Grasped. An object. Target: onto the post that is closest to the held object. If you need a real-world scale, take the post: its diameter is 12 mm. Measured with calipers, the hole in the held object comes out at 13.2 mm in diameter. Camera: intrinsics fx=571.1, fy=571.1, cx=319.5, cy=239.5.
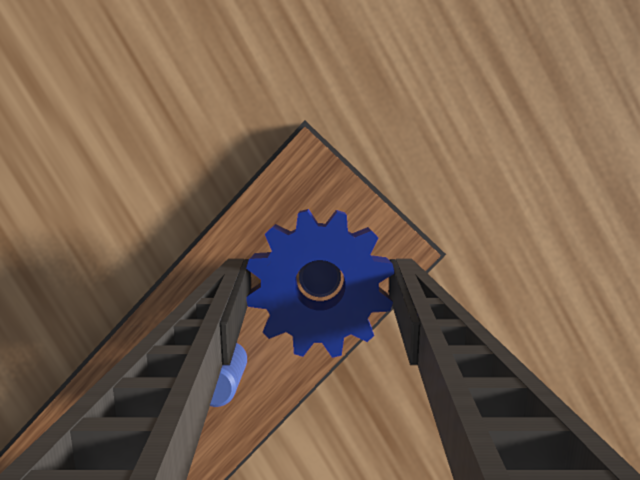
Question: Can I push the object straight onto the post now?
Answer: Yes. It's lined up and straight, so push it straight on.
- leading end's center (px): [320, 277]
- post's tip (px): [320, 277]
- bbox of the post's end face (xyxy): [302, 259, 337, 294]
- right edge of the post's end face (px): [337, 277]
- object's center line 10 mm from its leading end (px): [320, 283]
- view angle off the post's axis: 10°
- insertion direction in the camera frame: [0.00, -0.11, 0.99]
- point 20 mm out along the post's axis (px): [320, 291]
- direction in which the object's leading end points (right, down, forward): [0.00, -0.10, 0.99]
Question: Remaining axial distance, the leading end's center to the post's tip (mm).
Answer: Hard to tell from nearly end-on: about 0 to 8 mm. A side view would settle it.
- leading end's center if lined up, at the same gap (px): [320, 277]
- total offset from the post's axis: 0.0 mm
